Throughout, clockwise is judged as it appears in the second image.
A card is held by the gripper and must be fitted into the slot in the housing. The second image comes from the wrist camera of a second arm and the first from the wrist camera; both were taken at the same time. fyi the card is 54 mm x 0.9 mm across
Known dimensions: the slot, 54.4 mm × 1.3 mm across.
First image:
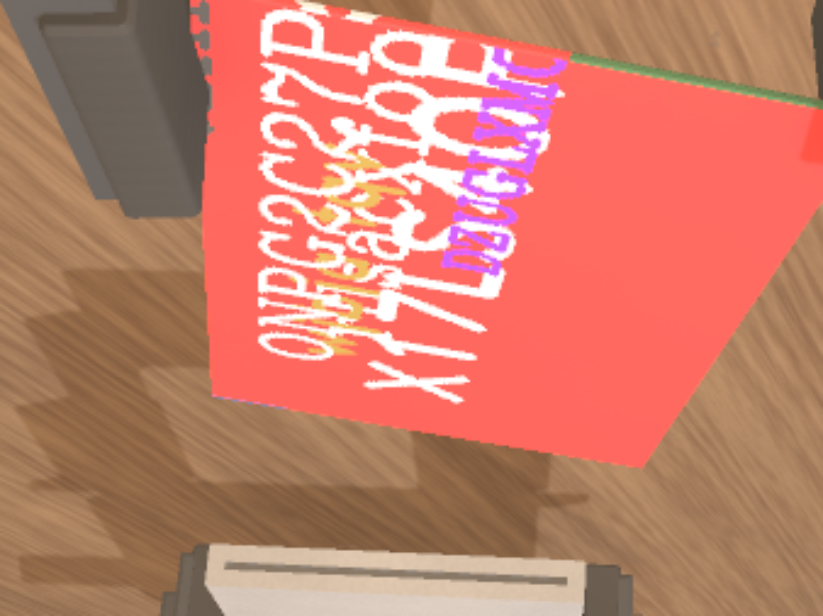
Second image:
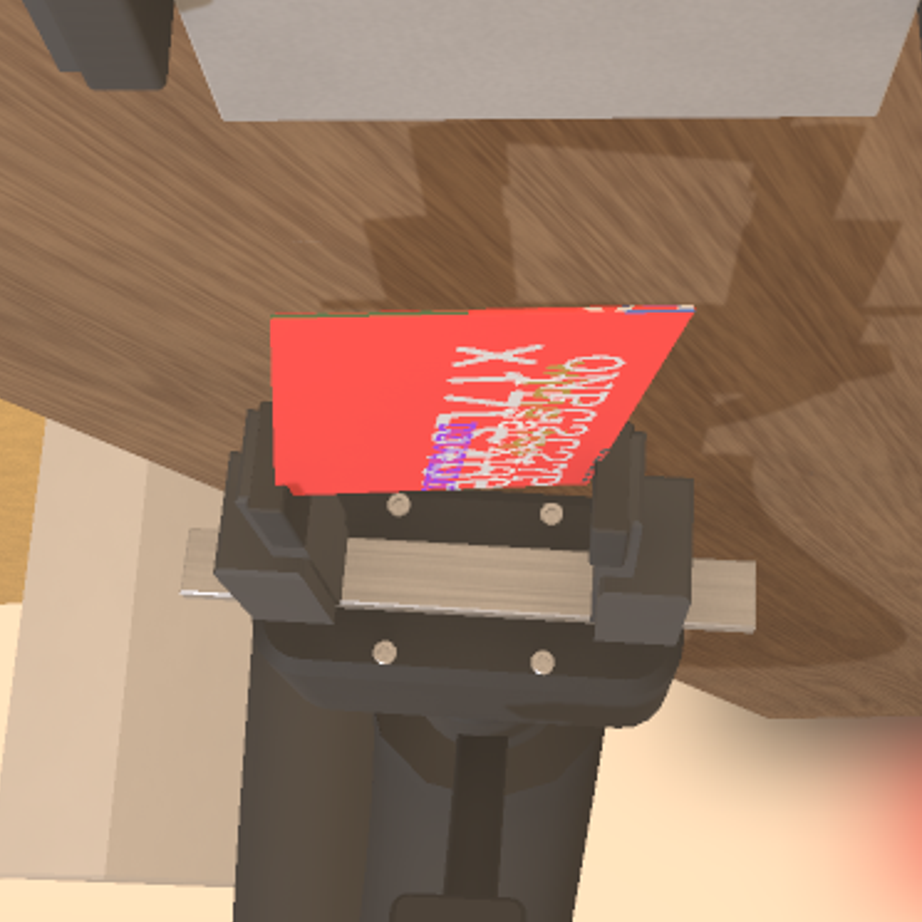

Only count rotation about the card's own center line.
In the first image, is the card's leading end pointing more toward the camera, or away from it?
away

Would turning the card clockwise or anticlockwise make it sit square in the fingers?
clockwise

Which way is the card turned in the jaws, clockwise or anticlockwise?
anticlockwise
